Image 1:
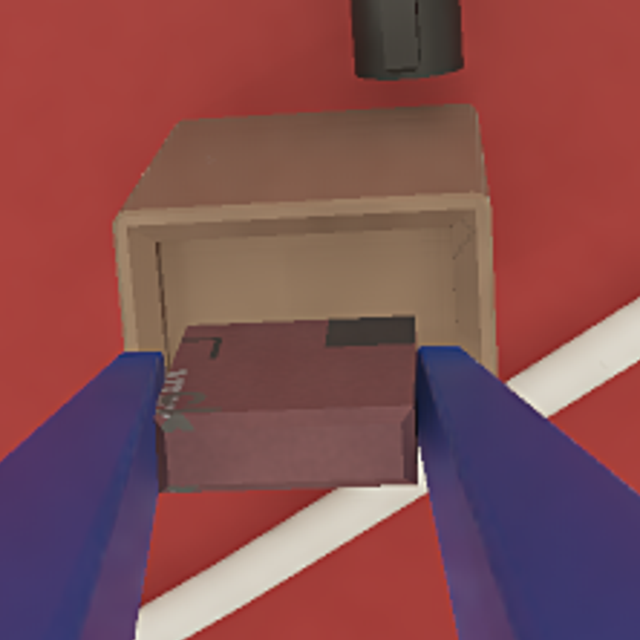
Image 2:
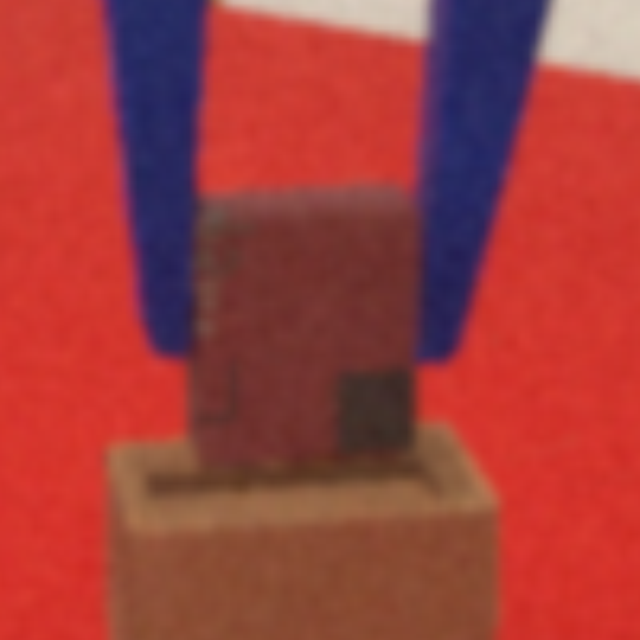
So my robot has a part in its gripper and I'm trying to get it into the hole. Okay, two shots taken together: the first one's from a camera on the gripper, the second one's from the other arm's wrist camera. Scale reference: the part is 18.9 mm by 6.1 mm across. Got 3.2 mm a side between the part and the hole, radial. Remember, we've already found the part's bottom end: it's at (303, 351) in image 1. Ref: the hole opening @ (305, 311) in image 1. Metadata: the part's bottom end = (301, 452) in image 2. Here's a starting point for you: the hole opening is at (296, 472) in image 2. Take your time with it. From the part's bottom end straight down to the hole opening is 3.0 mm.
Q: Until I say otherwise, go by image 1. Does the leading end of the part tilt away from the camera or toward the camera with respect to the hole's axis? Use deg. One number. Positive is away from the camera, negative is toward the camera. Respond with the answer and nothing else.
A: -0.1
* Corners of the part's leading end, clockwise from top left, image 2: (199, 449), (392, 436), (403, 455), (207, 468)
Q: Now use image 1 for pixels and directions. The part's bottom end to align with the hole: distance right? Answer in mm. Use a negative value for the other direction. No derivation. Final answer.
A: -1
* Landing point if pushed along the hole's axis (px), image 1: (305, 340)
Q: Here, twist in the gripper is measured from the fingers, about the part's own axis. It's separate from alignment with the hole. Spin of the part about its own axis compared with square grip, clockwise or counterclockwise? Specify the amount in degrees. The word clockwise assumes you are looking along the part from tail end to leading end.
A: Counterclockwise, 2.8°
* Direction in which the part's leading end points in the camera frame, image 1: [0.11, -0.28, 0.95]
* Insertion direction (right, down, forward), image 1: [0.12, -0.28, 0.95]
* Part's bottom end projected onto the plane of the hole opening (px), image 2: (301, 484)
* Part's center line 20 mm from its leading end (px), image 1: (286, 438)
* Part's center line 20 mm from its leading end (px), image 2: (301, 232)
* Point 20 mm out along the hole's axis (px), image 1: (288, 390)
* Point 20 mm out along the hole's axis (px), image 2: (296, 255)
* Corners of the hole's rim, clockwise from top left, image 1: (151, 247), (452, 232), (458, 375), (164, 386)
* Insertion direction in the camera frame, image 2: [0.02, 0.96, 0.28]
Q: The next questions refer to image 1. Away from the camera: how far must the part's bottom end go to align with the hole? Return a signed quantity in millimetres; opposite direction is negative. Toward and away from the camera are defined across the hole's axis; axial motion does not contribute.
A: -3
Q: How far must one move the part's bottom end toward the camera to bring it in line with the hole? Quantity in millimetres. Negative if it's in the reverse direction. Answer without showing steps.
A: 3
